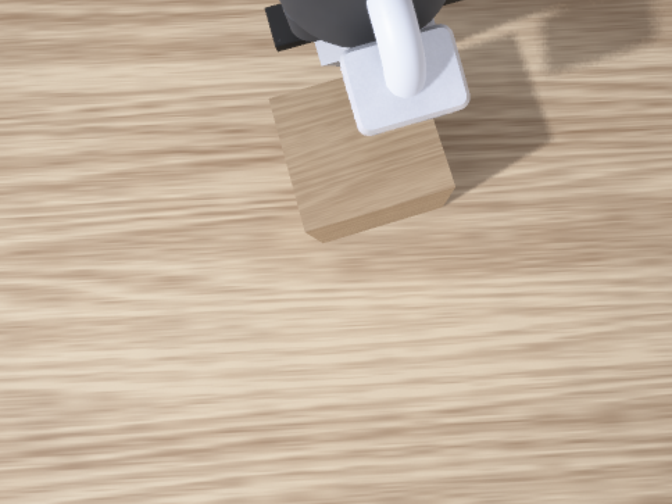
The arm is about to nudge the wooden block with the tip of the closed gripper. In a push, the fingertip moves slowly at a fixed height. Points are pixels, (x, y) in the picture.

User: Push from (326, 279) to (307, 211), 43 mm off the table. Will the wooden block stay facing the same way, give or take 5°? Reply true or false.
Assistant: false
